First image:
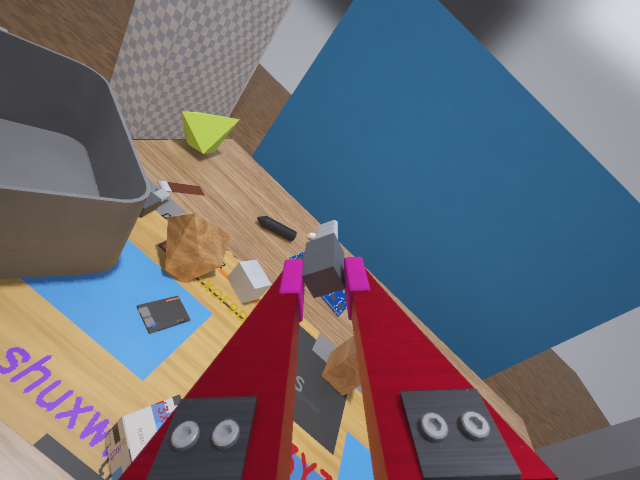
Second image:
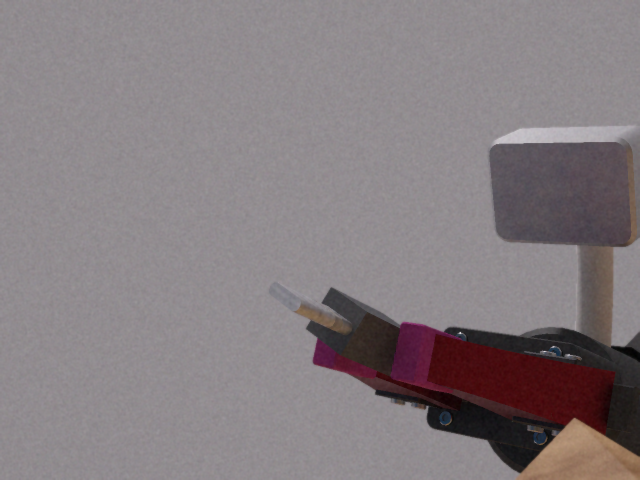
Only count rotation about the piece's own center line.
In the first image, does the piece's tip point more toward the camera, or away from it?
Away
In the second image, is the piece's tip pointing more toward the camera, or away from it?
Toward
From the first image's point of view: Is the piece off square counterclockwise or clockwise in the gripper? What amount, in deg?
Counterclockwise, 22.1°
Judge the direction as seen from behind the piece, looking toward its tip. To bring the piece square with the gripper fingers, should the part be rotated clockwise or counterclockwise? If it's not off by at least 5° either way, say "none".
Clockwise
